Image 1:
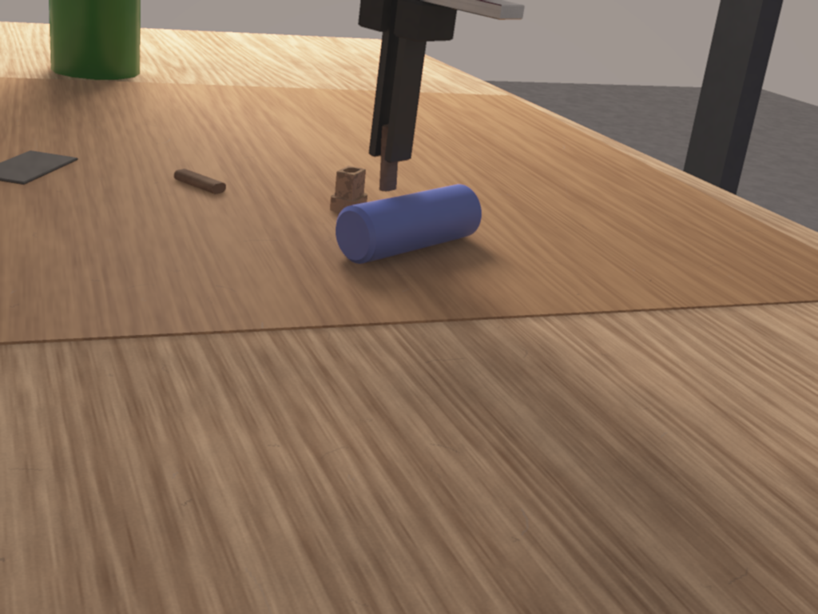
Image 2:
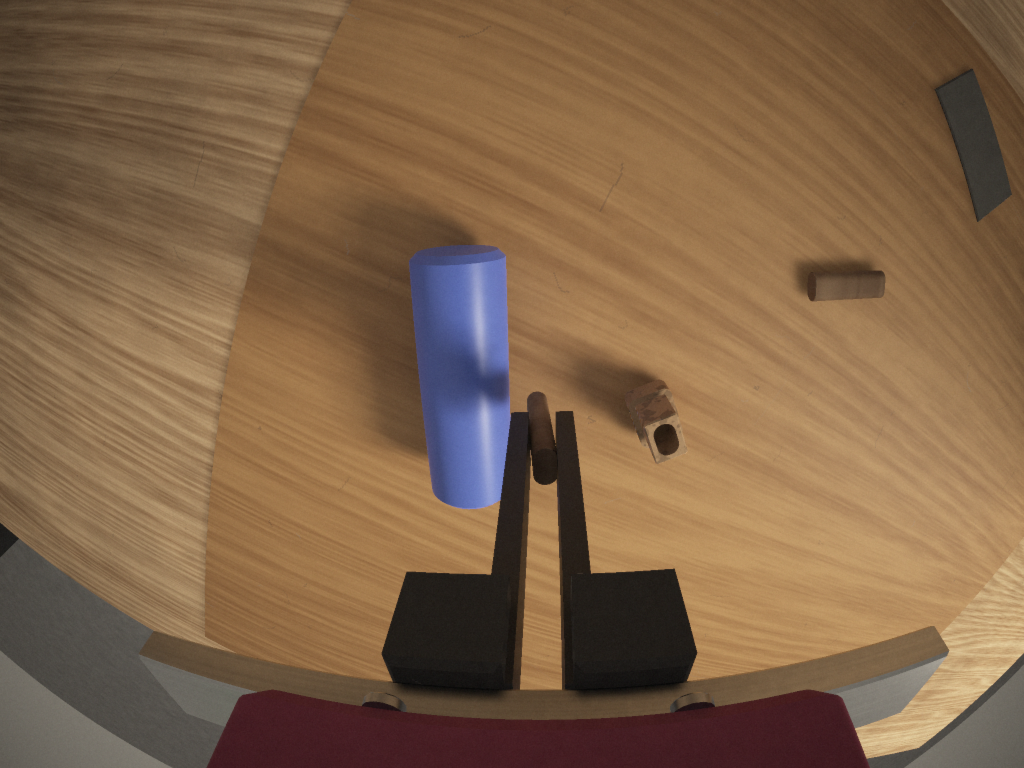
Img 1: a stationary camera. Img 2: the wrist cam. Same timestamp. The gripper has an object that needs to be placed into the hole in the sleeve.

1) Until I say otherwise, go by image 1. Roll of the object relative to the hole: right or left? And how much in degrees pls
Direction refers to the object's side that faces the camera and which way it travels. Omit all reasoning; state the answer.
Left, 21°

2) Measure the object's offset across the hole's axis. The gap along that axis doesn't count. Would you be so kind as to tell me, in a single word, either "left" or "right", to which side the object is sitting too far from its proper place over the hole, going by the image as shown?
right

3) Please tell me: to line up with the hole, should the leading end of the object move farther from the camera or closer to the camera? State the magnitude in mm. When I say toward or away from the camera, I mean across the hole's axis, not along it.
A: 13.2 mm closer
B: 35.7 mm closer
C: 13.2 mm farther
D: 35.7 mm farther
D

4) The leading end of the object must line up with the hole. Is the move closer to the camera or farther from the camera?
Farther
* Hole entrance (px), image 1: (351, 170)
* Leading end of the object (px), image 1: (387, 189)
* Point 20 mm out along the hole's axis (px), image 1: (354, 131)
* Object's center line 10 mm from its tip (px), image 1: (388, 169)
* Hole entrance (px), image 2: (666, 439)
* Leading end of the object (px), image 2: (537, 407)
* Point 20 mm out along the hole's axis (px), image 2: (684, 477)
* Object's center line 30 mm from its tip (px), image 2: (545, 464)
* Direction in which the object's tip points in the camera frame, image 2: [-0.01, -0.38, 0.93]
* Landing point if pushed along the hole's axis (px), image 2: (537, 404)
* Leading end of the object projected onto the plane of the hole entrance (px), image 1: (387, 193)

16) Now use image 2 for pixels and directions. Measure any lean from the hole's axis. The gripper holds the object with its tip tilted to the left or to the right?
The tip is tilted to the left.
